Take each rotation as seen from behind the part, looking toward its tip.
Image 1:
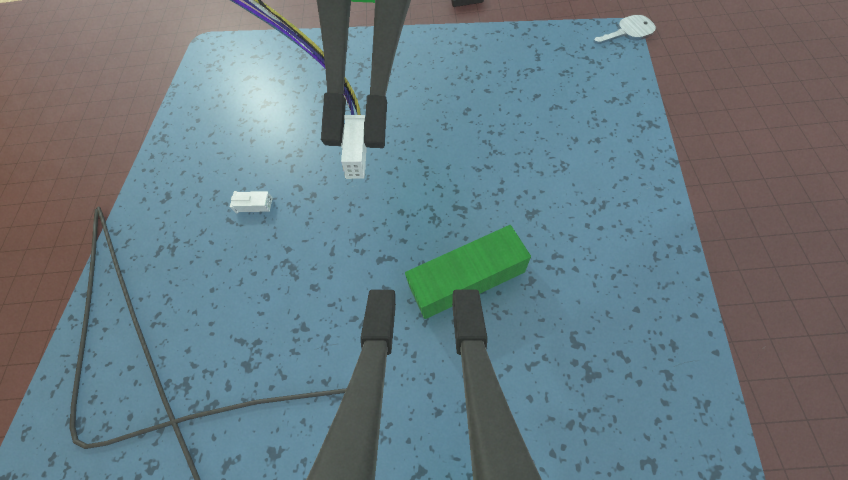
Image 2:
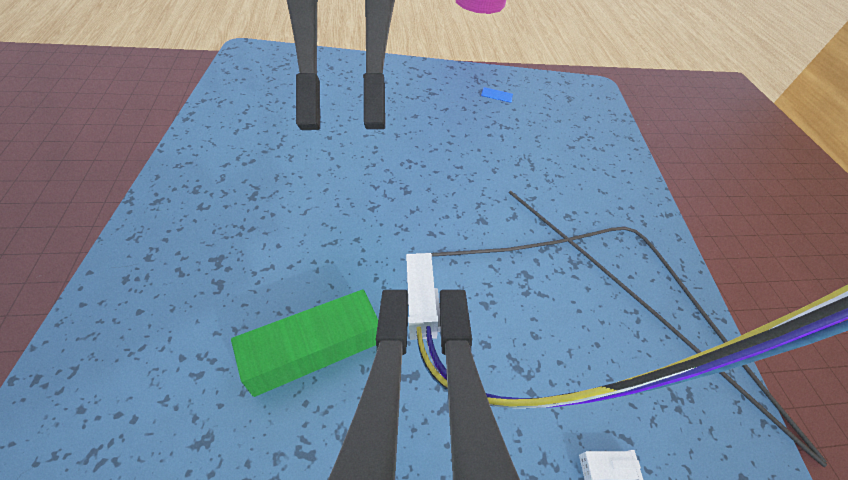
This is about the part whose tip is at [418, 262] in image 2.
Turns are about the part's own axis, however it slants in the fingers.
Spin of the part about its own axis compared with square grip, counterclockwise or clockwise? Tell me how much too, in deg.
0°
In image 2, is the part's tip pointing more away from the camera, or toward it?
Away
